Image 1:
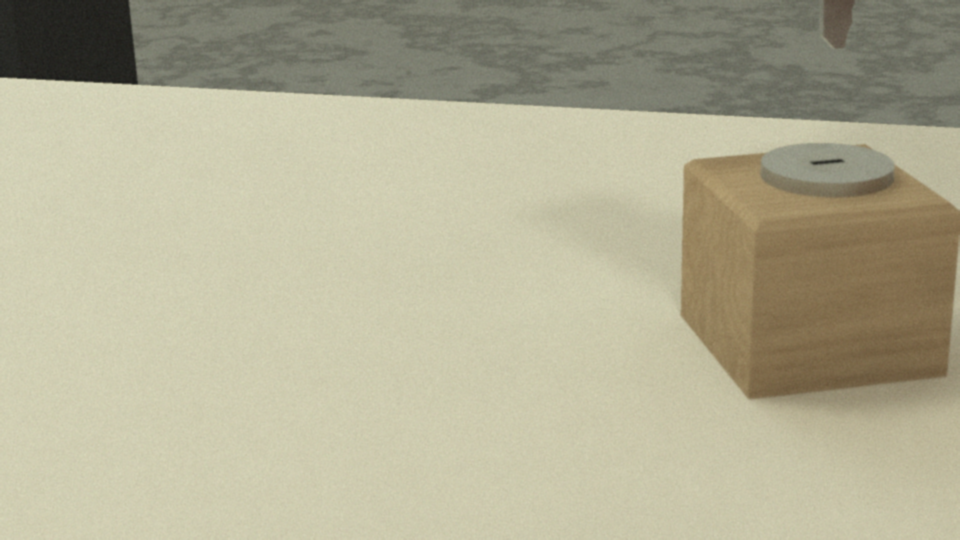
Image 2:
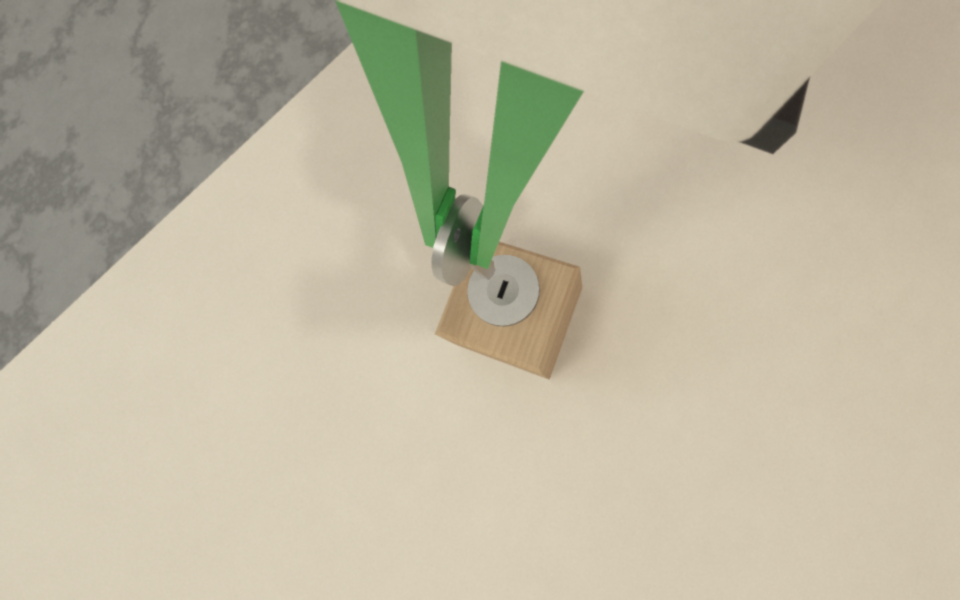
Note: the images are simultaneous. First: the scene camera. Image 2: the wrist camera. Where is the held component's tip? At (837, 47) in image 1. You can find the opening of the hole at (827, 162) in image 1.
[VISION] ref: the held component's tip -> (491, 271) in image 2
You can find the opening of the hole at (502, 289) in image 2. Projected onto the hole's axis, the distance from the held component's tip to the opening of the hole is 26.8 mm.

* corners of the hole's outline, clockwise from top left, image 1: (809, 161), (841, 159), (845, 162), (813, 165)
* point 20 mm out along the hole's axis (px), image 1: (832, 77)
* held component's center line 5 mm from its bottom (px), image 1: (837, 25)
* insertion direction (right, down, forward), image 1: [0.02, 0.93, 0.37]
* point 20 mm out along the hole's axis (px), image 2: (494, 278)
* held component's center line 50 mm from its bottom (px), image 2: (449, 231)
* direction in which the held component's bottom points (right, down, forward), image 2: [0.25, 0.19, 0.95]
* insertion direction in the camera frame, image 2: [0.20, 0.21, 0.96]
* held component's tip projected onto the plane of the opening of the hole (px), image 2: (503, 287)
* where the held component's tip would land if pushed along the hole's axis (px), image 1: (831, 161)
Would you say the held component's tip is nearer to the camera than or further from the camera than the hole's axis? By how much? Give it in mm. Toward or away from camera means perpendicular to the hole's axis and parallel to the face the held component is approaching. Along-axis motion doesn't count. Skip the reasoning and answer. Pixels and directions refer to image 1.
further, 0.4 mm
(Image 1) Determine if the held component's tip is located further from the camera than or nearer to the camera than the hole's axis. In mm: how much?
further, 0.4 mm
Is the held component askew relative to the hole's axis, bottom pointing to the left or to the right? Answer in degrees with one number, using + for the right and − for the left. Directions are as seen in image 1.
+3
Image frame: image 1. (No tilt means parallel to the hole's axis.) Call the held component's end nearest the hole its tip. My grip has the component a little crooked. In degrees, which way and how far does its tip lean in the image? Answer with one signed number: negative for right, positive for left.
-3°
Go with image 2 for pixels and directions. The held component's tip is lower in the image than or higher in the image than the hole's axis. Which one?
higher
